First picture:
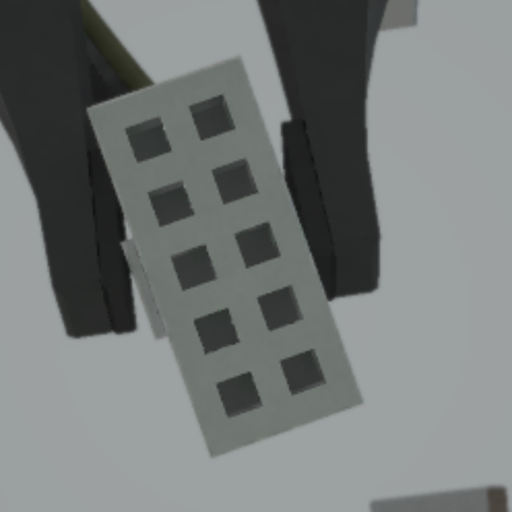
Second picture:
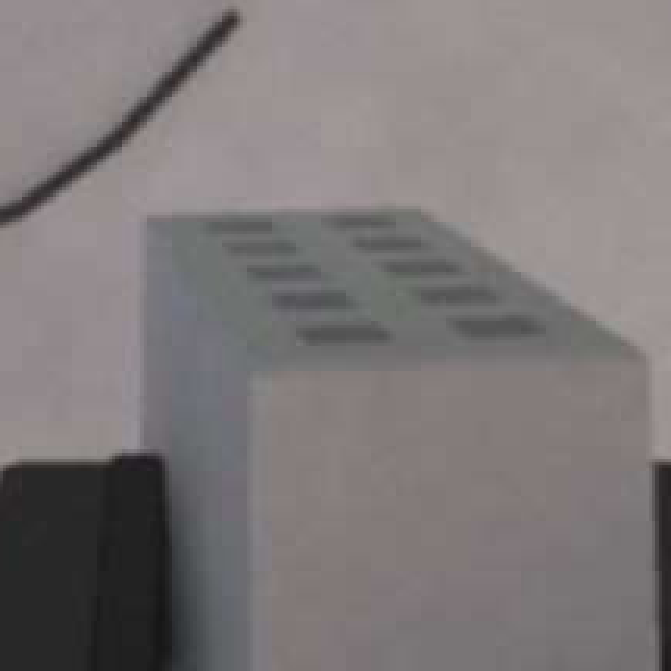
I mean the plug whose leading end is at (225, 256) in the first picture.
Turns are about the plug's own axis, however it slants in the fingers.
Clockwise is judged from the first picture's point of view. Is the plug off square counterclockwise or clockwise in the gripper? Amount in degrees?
11° counterclockwise
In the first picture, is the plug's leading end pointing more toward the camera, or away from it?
toward
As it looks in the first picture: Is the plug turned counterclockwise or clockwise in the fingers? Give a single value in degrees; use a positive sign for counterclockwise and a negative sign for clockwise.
11
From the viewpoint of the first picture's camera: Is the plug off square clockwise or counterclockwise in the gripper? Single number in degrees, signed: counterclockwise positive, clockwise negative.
11
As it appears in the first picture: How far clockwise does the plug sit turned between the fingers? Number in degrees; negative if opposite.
-11
